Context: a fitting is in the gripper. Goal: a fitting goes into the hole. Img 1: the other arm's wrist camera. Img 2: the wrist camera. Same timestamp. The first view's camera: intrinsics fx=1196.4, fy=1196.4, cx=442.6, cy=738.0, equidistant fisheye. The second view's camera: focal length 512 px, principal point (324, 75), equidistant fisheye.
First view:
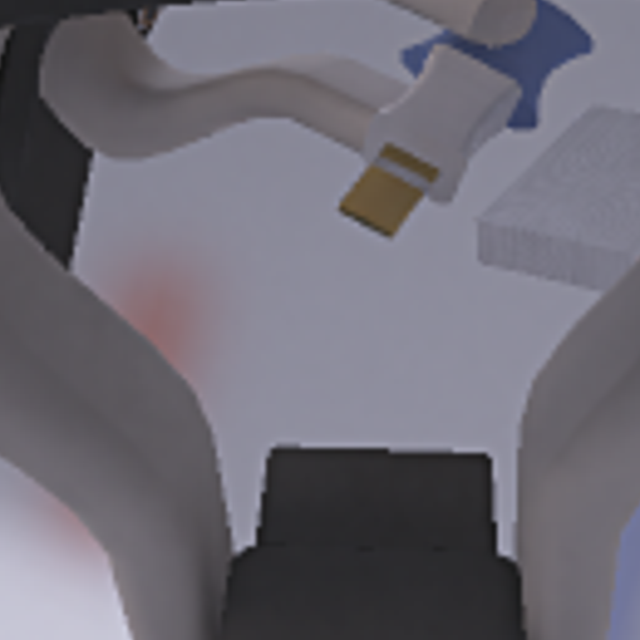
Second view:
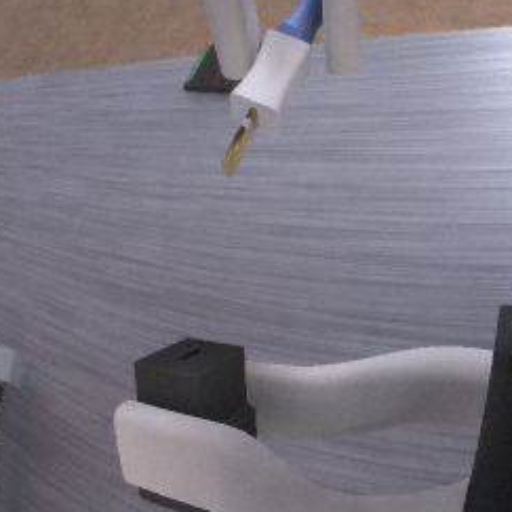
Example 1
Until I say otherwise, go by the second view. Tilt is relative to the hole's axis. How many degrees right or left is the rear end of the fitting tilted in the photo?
26° right.

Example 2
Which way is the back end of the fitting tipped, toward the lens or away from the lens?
Away from the lens

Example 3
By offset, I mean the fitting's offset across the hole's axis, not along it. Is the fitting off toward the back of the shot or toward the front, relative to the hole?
Toward the front

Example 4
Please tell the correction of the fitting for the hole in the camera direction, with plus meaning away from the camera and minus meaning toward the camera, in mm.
+6 mm

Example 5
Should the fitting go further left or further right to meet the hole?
left

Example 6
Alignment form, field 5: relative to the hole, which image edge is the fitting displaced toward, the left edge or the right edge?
Right edge

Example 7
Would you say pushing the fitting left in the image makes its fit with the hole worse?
No
